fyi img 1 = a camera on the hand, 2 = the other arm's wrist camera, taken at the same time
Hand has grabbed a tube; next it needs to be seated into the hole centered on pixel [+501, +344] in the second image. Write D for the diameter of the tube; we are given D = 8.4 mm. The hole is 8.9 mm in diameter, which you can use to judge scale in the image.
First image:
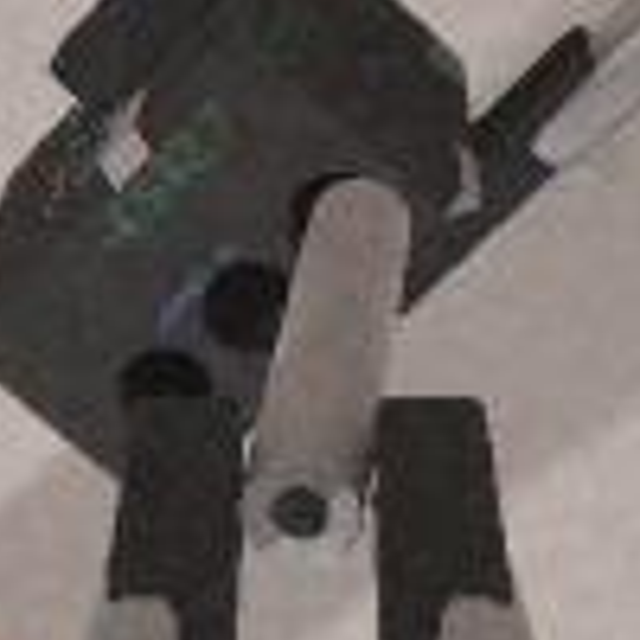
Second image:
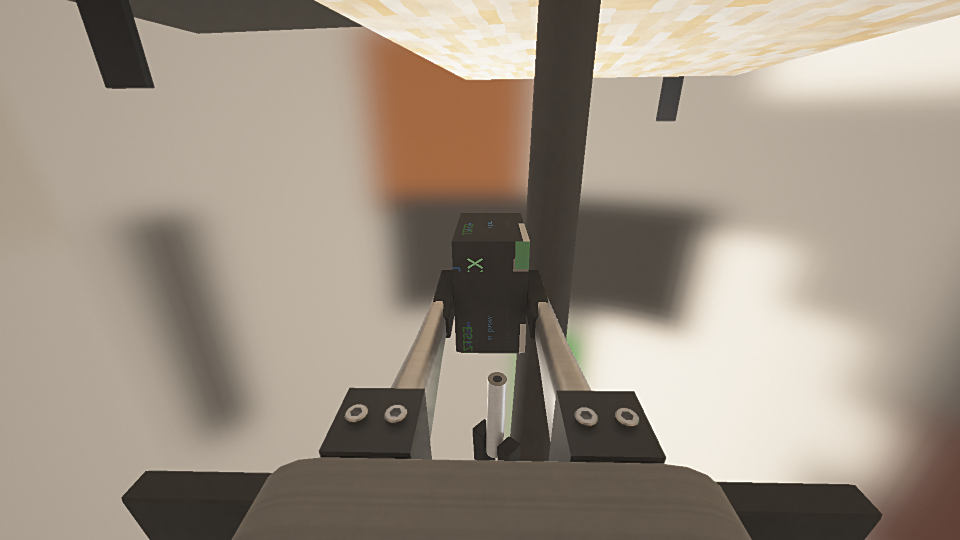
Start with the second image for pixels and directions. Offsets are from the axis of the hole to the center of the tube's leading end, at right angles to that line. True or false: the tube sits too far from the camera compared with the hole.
False

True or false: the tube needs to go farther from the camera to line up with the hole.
True

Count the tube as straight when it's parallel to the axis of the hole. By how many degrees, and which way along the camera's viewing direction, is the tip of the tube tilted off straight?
5.1° toward the camera

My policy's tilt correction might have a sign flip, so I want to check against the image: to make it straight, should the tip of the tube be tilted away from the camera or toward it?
The tip should be tilted away from the camera.

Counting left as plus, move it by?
-1.6 mm
